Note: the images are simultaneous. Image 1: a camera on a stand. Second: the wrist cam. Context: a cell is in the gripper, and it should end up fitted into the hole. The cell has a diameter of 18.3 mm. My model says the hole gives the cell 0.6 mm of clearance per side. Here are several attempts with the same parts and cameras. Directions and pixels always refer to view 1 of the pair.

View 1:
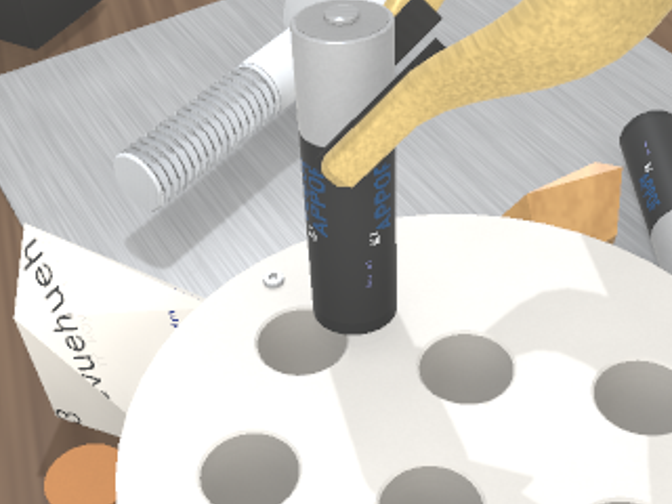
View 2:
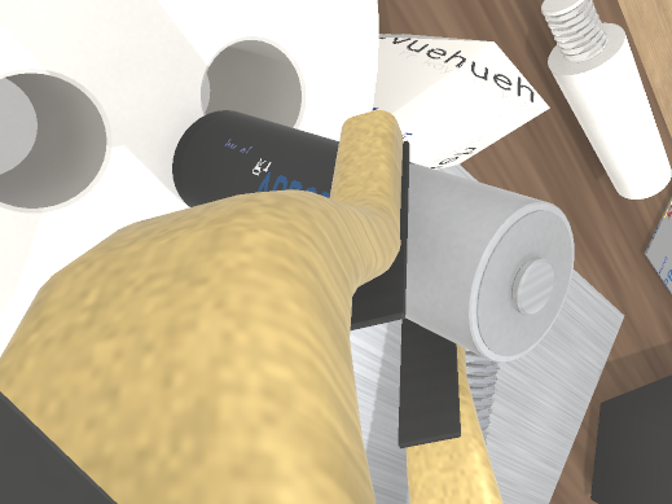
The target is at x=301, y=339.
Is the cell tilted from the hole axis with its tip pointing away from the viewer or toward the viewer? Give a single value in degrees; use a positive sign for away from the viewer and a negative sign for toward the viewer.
-6
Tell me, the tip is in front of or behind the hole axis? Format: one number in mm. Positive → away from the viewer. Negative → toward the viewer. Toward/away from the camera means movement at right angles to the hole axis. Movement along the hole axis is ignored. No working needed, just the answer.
6
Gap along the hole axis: 2 mm

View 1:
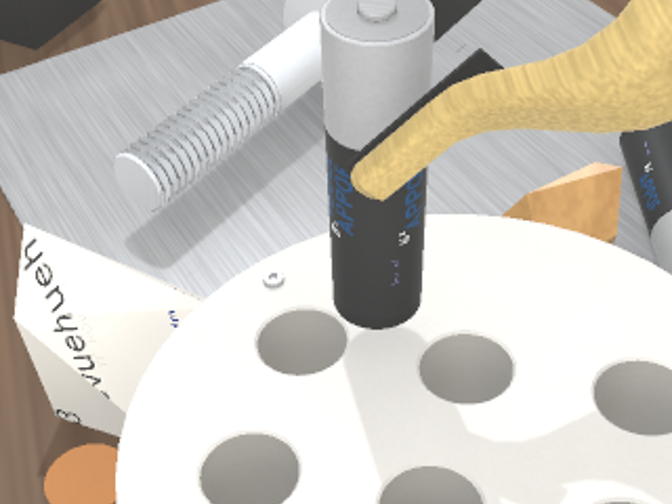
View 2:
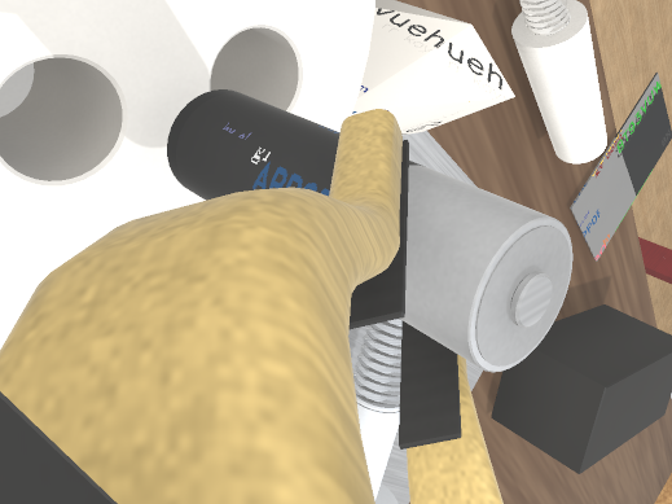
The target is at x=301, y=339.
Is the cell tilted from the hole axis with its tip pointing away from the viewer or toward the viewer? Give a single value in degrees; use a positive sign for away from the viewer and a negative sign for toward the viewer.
2
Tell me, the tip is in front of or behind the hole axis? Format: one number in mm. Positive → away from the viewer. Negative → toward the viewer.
0
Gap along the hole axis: 10 mm

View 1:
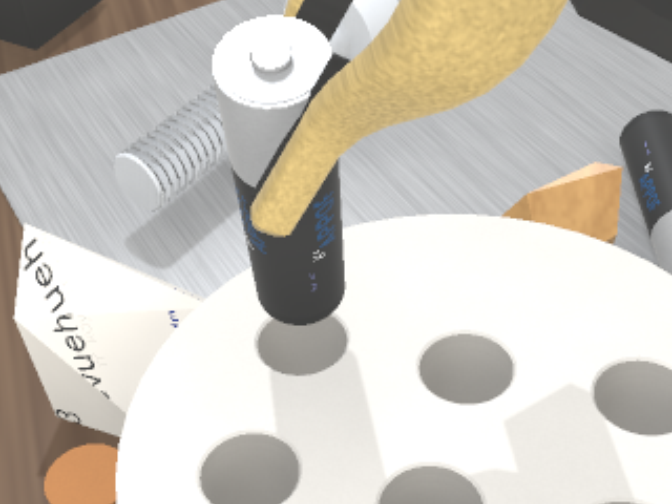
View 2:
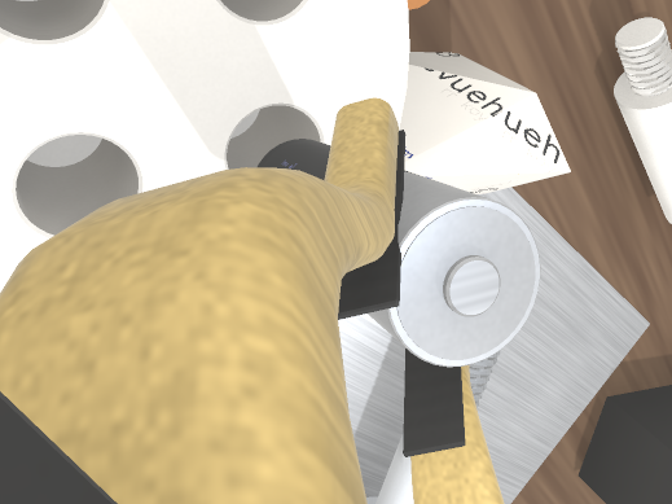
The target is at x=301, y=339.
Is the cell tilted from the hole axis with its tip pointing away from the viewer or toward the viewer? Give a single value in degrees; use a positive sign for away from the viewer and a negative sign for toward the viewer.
15
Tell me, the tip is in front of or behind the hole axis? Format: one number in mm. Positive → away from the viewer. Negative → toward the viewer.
1
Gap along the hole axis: 14 mm

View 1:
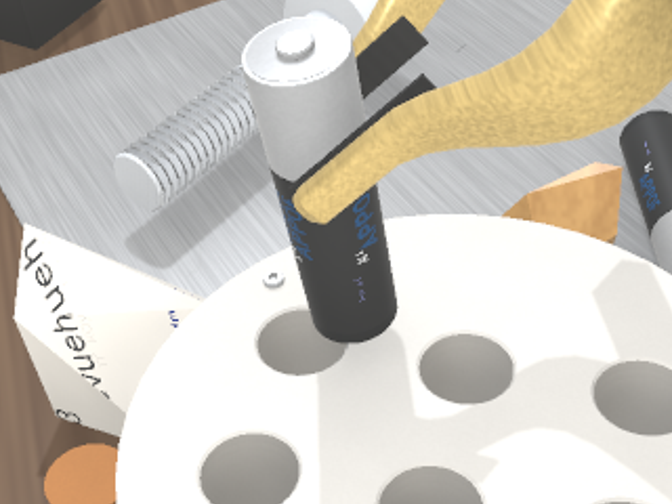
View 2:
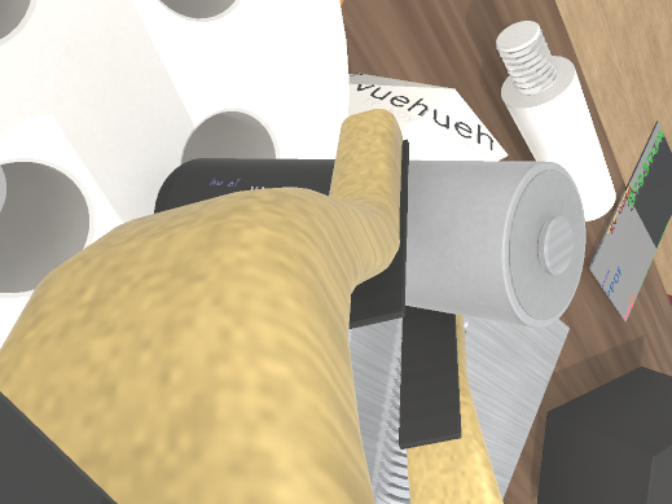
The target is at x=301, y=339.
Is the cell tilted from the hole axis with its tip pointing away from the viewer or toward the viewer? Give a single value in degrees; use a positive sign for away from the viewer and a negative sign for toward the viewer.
4
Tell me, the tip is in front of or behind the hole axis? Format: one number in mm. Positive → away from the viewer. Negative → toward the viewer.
0
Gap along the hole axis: 7 mm

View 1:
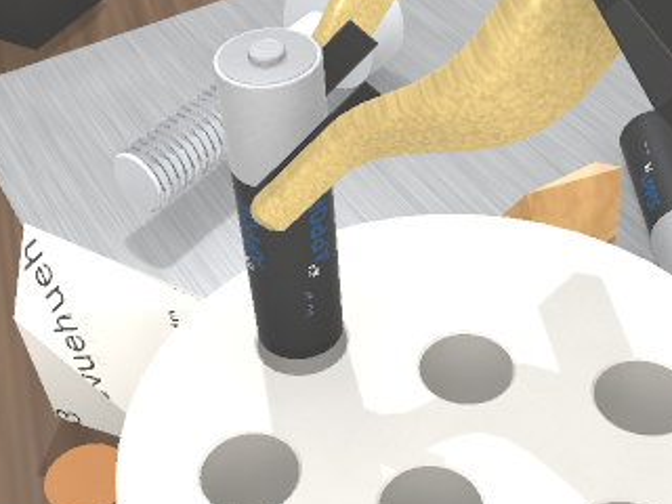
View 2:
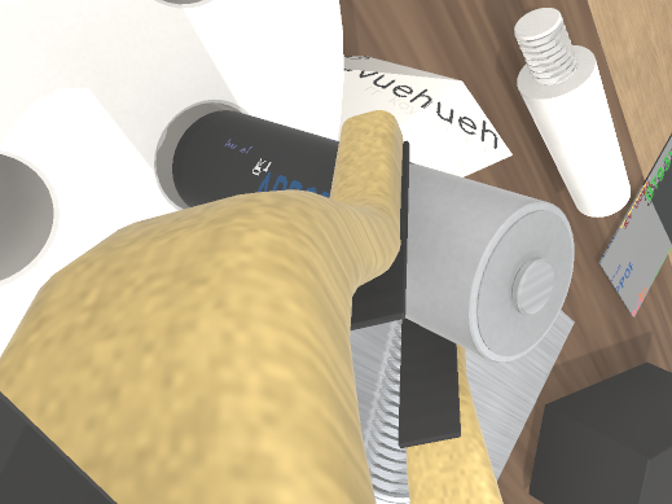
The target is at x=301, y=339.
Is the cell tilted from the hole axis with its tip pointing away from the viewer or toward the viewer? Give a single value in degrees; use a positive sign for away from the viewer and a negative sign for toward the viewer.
0
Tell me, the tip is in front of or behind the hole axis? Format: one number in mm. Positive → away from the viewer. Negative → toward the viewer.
0
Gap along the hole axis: 3 mm
